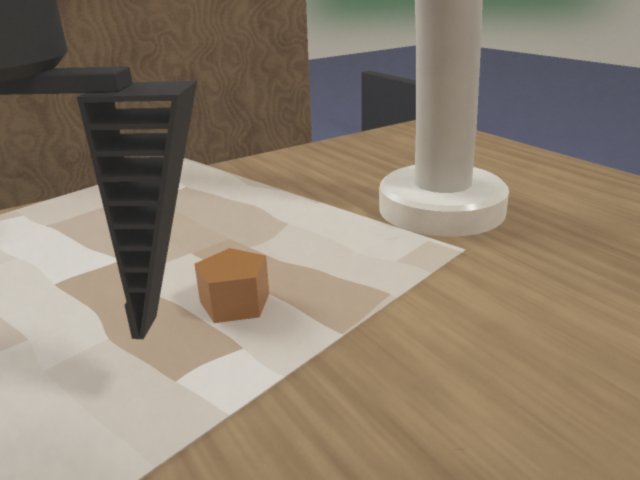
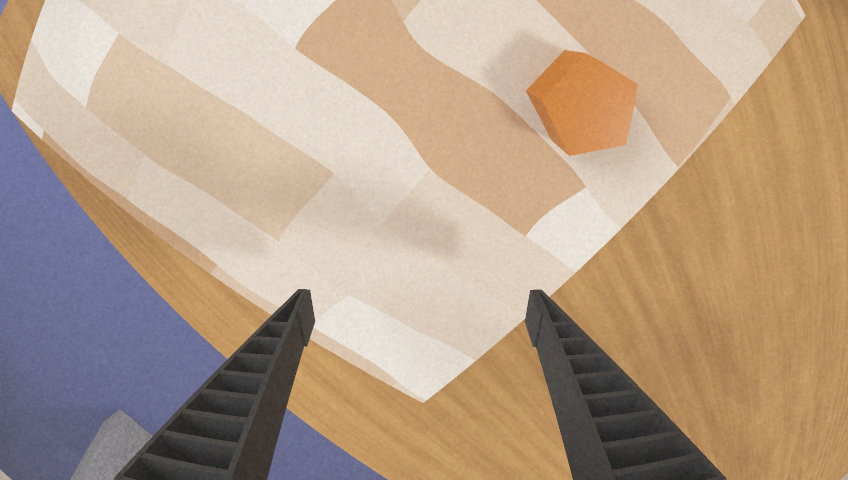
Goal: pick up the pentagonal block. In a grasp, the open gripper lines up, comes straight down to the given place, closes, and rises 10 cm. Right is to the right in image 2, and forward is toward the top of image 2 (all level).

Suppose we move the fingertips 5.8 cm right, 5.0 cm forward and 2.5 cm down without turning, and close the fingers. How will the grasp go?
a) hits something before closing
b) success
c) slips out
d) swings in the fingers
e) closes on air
c

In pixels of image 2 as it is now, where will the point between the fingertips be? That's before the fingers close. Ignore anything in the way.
[567, 161]
